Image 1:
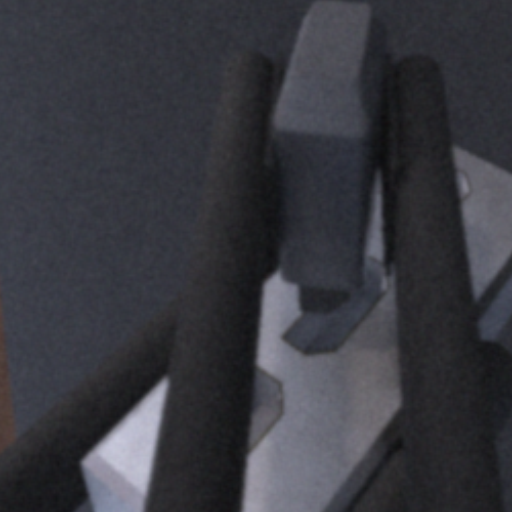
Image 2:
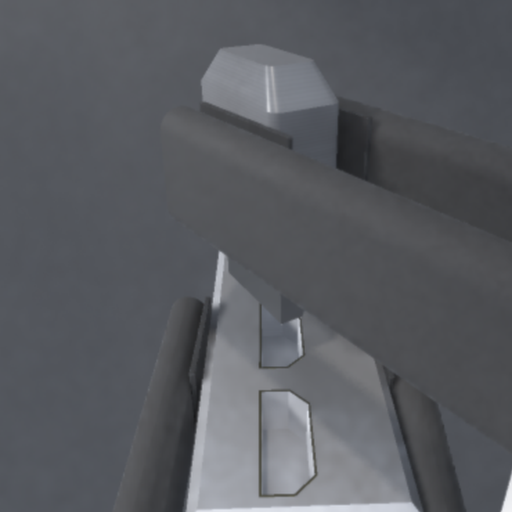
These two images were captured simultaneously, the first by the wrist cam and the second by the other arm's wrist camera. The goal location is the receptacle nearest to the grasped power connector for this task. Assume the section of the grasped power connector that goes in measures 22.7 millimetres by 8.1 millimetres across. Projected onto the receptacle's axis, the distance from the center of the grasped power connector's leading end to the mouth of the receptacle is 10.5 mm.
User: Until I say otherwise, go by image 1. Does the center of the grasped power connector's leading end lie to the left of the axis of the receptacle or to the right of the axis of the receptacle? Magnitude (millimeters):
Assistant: 1.9 mm left
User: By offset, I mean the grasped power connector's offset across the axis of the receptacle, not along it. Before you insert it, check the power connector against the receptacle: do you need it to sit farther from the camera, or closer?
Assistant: Closer
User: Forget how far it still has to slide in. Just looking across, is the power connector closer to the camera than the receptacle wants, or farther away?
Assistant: farther away
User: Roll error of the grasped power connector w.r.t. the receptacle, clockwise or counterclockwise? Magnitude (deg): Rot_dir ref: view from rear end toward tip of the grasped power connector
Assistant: 29 degrees counterclockwise
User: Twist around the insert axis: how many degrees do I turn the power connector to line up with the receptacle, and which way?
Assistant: 29°, clockwise
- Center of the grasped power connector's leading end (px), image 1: [333, 260]
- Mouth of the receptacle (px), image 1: [343, 305]
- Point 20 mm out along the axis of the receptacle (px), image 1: [345, 228]
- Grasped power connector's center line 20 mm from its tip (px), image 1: [333, 177]
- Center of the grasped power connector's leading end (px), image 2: [269, 291]
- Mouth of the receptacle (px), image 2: [280, 332]
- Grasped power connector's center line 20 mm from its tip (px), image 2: [267, 204]
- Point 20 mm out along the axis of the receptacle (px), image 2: [280, 251]
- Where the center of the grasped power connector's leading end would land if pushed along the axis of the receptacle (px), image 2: [270, 332]
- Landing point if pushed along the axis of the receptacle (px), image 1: [332, 299]
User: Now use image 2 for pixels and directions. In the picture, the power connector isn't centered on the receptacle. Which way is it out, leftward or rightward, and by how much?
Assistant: Leftward, 2.3 mm
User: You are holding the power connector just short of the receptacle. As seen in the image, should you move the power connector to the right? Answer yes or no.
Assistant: Yes
